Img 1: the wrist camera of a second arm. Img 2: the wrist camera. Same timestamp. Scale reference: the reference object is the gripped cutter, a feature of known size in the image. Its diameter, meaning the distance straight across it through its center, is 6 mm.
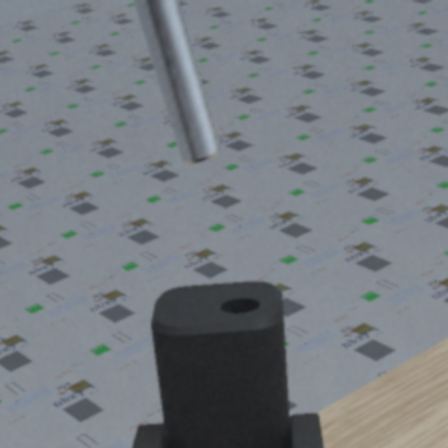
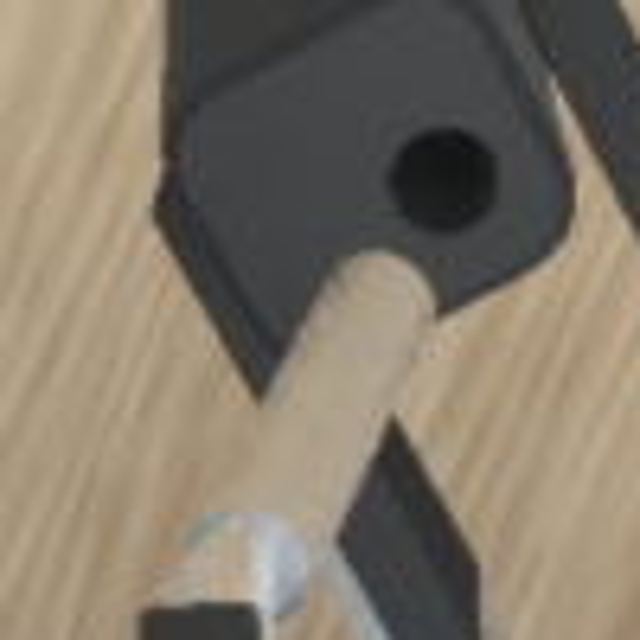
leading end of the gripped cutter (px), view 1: (202, 158)
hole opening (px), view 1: (240, 305)
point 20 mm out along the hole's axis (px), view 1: (229, 175)
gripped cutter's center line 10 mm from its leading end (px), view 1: (182, 87)
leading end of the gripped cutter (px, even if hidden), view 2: (379, 303)
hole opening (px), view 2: (444, 181)
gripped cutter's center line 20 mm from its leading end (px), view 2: (307, 448)
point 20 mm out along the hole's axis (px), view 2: (464, 295)
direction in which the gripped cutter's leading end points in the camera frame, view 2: [0.20, -0.49, 0.85]
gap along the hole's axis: 22.0 mm
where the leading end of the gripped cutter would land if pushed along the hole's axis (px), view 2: (364, 176)
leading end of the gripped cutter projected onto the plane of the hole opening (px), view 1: (216, 301)
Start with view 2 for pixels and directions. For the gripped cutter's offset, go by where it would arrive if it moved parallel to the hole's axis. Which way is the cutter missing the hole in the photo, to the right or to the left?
It's missing it to the left.
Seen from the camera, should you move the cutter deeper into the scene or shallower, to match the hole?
Deeper
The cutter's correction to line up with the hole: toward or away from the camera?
Away
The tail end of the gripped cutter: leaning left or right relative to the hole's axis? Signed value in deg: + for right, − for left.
-13
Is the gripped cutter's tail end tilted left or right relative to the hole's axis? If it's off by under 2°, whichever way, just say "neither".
left
